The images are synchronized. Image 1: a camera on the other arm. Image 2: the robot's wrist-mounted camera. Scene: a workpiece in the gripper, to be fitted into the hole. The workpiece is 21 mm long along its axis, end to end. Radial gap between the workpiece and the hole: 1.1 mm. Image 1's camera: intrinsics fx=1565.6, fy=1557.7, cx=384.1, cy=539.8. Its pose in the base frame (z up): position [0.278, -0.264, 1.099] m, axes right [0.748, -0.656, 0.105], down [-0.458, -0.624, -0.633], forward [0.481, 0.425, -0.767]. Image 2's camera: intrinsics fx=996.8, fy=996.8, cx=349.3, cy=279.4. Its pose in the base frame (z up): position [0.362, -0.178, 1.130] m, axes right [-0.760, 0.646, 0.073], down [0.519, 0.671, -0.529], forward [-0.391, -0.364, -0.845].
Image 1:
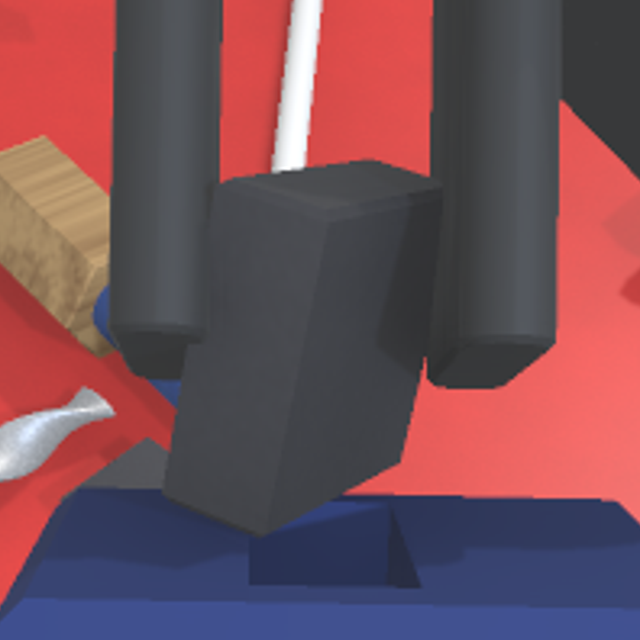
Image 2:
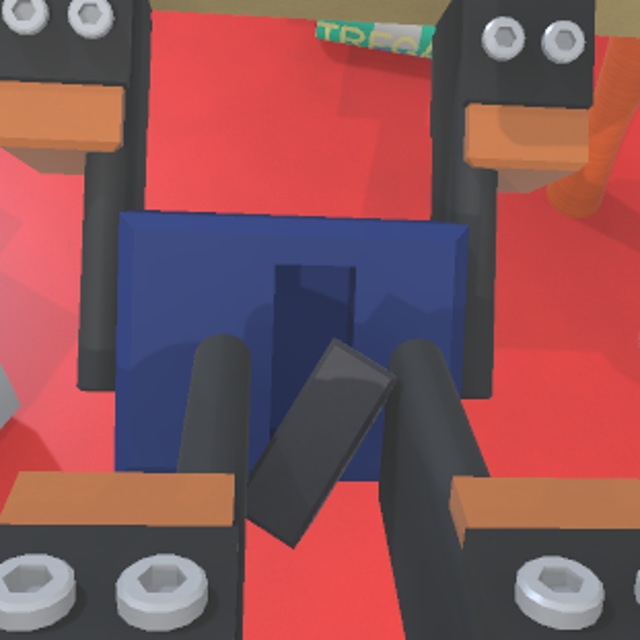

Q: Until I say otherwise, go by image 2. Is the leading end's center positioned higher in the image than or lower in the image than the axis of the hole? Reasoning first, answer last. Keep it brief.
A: Leading end at (330, 432), hole at (312, 356)
Gap along the axis ≈ 1.6 mm
Pushed straight in, it lands at (329, 429)
Its miss has a component of 73.2 px toward the bottom of the picture
Scale that way ≈ 8.07 px/mm
Offset = 73.2 / 8.07 = 9.1 mm
=> lower
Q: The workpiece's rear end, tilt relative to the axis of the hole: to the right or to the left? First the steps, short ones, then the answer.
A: Leading end at (330, 432)
20 mm back along its center line: (314, 442)
If it were straight, that would be at (345, 478)
The difference has a component of 30.0 px to the left
At about 9.86 px/mm, that's 30.0 / 9.86 = 3.0 mm
Its rear end leans asin(3.0 / 20) = 9° that way, so its leading end points to the right
=> left
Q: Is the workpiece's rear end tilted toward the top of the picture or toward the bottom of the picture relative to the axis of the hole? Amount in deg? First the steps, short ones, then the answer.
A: Leading end at (330, 432)
20 mm back along its center line: (314, 442)
If it were straight, that would be at (345, 478)
The difference has a component of 35.5 px toward the top of the picture
At about 9.7 px/mm, that's 35.5 / 9.7 = 3.7 mm
Its rear end leans asin(3.7 / 20) = 11° that way, so its leading end points toward the bottom of the picture
=> 11° up
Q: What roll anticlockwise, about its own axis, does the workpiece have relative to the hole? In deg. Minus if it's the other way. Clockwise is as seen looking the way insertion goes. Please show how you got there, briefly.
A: Across its leading end, its midline runs from (307, 417) to (353, 446)
Matched to the hole, that would run from (303, 431) to (357, 433)
So it's rolled about 30° clockwise
=> -30
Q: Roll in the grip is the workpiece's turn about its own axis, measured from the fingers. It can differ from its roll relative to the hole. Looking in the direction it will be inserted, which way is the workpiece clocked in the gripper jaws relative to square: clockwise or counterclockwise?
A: Clockwise
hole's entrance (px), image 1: (327, 539)
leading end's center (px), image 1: (287, 484)
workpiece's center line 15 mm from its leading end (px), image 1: (331, 275)
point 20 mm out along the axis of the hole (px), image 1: (338, 220)
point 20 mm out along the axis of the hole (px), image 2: (323, 387)
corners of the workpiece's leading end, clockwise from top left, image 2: (348, 351), (394, 379), (312, 514), (266, 484)
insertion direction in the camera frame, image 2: [-0.09, -0.08, 0.99]
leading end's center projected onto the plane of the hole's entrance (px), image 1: (287, 507)
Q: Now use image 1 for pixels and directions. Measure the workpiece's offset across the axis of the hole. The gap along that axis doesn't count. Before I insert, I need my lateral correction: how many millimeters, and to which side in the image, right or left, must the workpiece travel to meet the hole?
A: 2.7 mm, right
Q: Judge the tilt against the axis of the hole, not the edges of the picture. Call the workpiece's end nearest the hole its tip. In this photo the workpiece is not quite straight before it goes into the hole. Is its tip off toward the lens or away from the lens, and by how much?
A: Away from the lens, 10°
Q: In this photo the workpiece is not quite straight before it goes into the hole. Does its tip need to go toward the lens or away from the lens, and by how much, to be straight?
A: Toward the lens, 10°
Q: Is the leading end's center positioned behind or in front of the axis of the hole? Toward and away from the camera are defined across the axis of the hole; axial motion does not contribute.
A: behind
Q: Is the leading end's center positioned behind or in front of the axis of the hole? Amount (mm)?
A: 8.9 mm behind
